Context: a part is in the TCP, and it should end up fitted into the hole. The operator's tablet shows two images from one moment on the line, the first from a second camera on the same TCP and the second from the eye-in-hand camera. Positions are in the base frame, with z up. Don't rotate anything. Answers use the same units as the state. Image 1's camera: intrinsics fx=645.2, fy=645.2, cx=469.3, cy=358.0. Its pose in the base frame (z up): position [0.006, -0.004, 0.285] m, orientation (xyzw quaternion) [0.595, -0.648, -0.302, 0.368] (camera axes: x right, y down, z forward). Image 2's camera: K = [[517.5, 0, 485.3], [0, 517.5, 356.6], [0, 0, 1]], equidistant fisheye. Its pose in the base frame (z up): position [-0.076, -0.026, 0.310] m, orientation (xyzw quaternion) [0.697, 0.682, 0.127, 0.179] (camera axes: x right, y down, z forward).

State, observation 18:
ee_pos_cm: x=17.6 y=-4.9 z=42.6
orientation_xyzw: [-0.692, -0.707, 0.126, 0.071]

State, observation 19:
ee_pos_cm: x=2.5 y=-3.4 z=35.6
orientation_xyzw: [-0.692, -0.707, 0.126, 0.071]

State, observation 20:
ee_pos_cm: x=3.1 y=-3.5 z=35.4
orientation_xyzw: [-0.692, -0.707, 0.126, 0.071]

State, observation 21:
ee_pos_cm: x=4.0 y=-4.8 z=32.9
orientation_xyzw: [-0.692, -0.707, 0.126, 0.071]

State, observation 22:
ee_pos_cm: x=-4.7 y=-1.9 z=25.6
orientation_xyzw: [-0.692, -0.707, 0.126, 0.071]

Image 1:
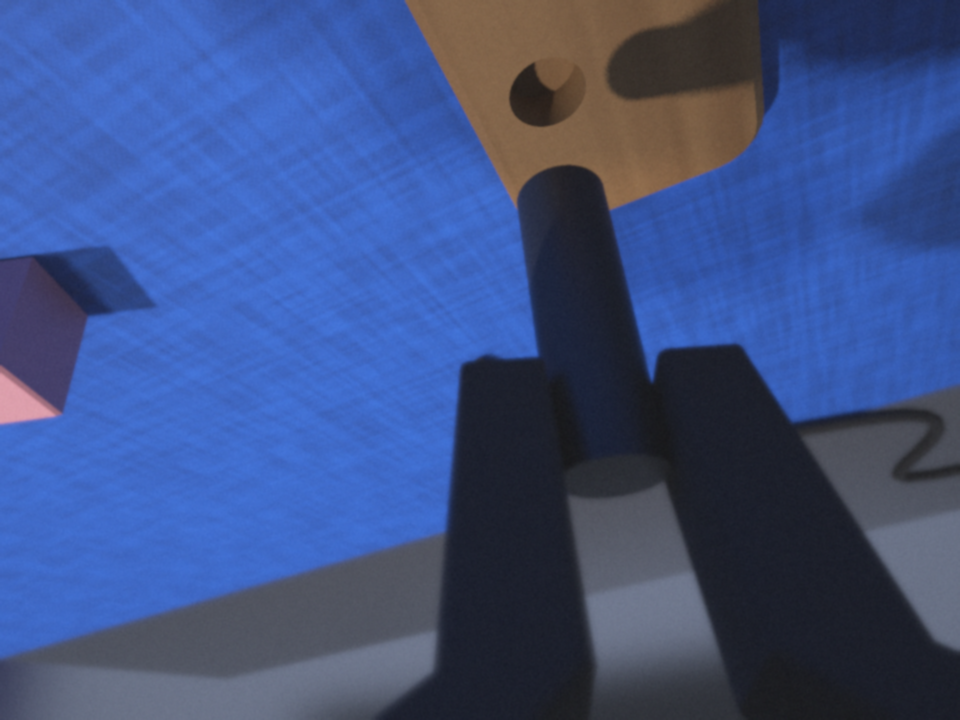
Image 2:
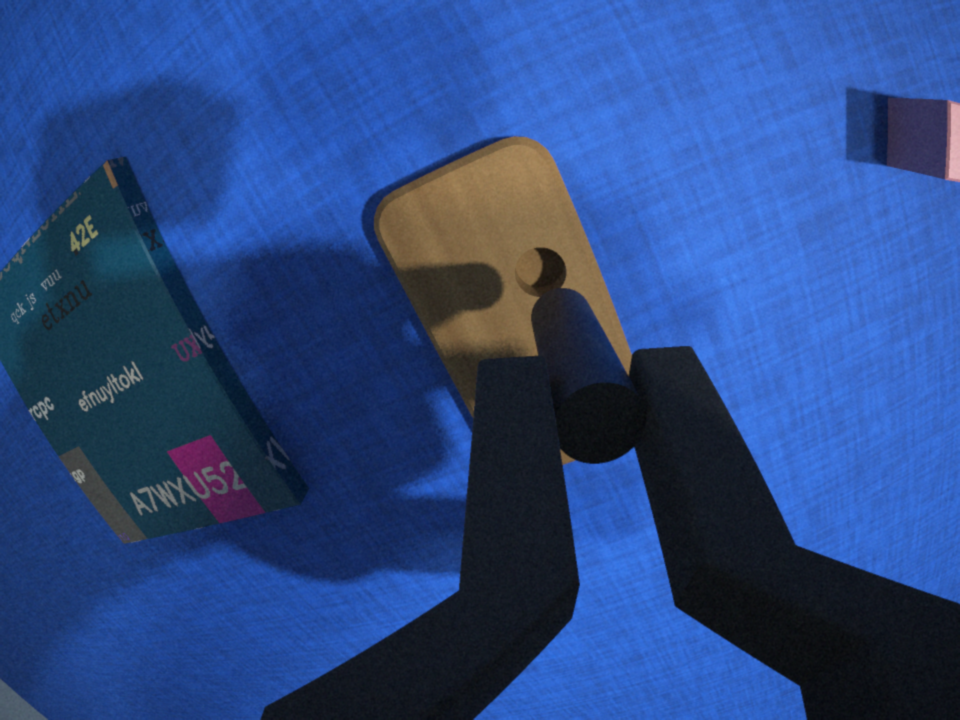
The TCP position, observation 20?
x=3.1 y=-3.5 z=35.4
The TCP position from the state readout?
x=-4.7 y=-1.9 z=25.6
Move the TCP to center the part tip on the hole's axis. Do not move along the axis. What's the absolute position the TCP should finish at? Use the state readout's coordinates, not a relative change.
x=-4.9 y=-2.2 z=25.6
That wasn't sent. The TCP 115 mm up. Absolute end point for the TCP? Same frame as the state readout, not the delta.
x=-4.7 y=-1.9 z=37.1
